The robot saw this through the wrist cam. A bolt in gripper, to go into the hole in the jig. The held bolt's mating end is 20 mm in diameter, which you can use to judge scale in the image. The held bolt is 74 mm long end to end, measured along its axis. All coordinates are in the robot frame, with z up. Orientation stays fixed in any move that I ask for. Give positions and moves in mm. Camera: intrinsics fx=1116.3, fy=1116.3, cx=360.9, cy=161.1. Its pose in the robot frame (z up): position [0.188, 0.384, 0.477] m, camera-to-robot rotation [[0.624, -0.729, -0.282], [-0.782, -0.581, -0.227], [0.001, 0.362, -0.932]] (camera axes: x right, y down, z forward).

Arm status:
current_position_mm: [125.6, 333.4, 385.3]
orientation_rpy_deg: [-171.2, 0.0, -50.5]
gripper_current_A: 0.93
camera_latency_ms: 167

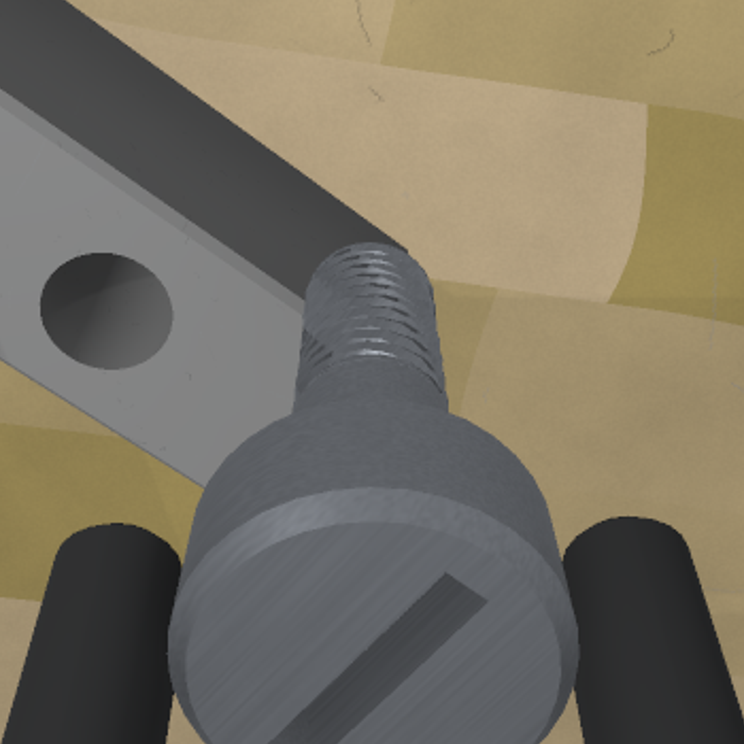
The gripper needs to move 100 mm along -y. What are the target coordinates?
[125.6, 233.4, 385.3]
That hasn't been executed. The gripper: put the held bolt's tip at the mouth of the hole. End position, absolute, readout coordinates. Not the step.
[96.5, 363.0, 382.1]
